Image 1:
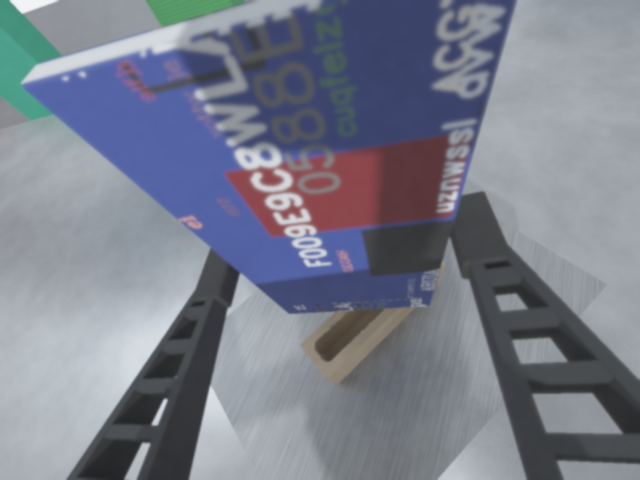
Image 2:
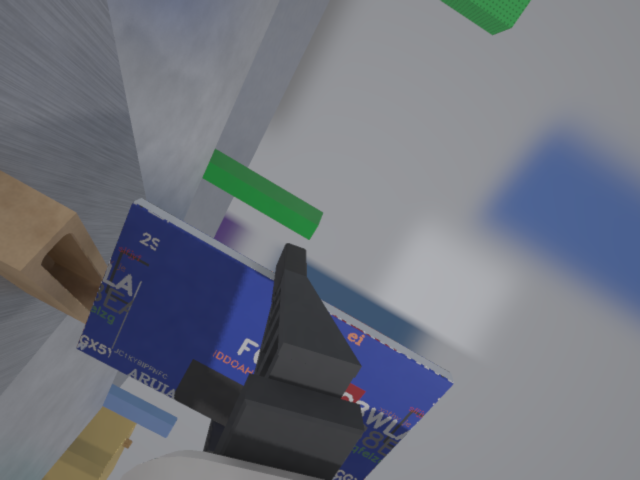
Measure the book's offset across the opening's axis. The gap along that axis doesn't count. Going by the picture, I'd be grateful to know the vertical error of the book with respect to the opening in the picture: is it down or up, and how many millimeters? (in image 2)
Up, 4.4 mm
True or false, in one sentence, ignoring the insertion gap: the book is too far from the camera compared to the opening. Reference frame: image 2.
False, it is not too far from the camera.
